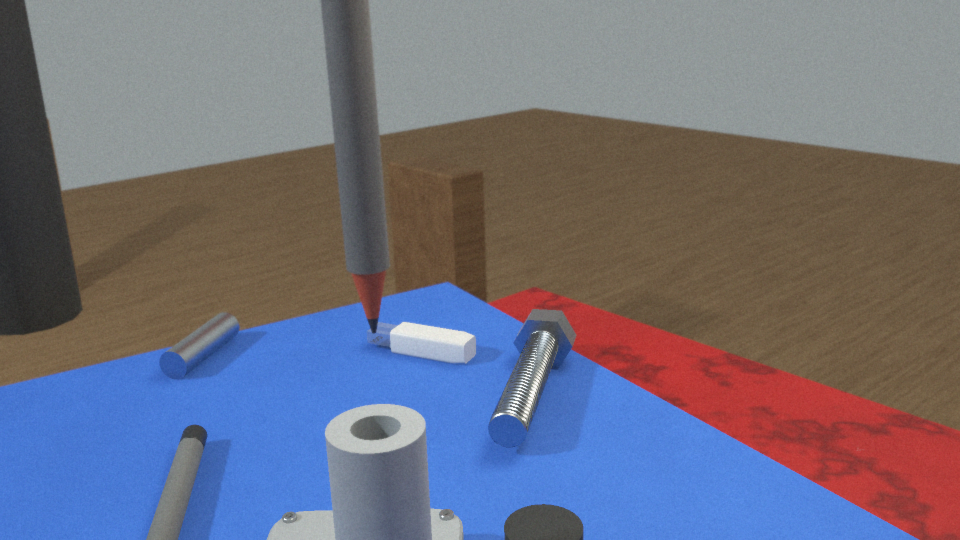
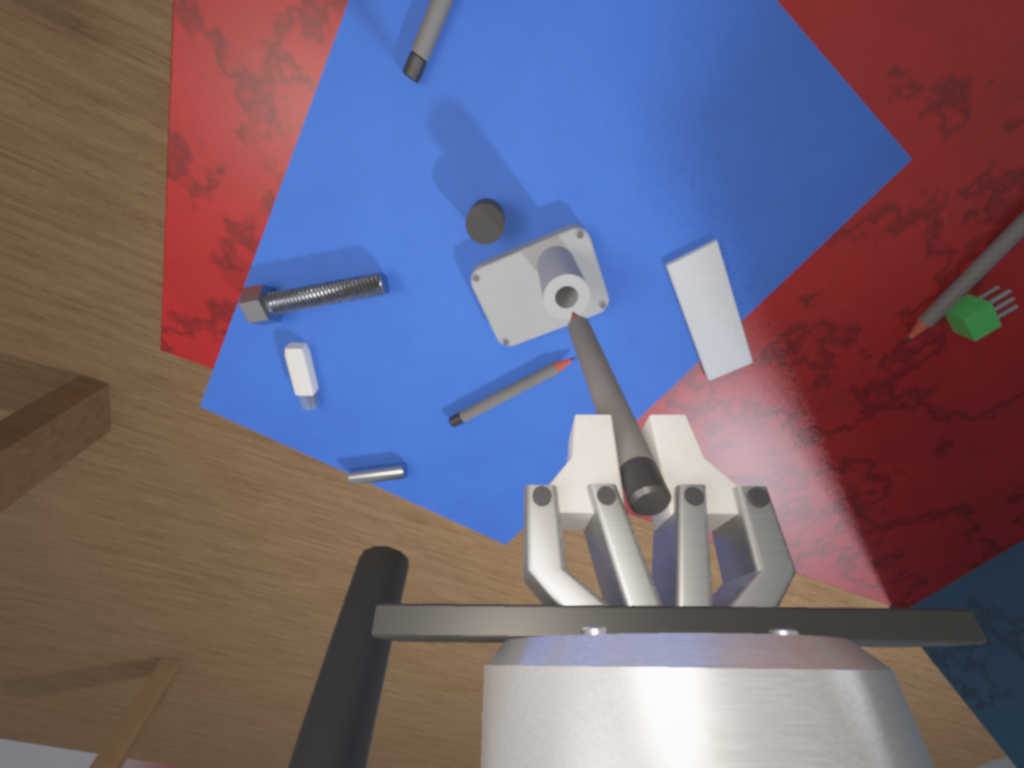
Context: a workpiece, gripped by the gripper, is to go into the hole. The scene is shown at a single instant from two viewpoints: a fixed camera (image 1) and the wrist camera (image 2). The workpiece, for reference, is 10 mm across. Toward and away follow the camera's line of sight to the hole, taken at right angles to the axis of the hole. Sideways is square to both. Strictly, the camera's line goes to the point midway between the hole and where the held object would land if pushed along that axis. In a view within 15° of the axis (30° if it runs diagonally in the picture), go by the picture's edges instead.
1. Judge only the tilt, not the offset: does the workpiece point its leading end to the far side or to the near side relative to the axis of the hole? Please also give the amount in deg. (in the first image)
far side, 1°
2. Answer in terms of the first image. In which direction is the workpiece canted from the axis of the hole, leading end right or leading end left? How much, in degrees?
right, 1°
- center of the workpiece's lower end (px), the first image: [374, 332]
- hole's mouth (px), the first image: [375, 427]
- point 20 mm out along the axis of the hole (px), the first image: [369, 354]
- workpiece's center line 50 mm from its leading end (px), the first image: [355, 125]
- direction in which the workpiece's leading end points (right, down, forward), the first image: [0.04, 0.94, 0.34]
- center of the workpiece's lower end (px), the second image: [572, 312]
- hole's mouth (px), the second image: [566, 297]
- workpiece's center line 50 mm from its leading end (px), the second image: [593, 362]
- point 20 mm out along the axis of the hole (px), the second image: [571, 311]
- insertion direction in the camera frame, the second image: [0.01, -0.51, 0.86]
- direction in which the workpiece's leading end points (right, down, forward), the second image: [-0.02, -0.51, 0.86]
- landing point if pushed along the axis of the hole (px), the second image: [566, 294]
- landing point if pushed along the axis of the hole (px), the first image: [381, 428]
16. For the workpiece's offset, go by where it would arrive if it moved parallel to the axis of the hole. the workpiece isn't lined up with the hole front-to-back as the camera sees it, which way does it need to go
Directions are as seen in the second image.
back, away from the camera
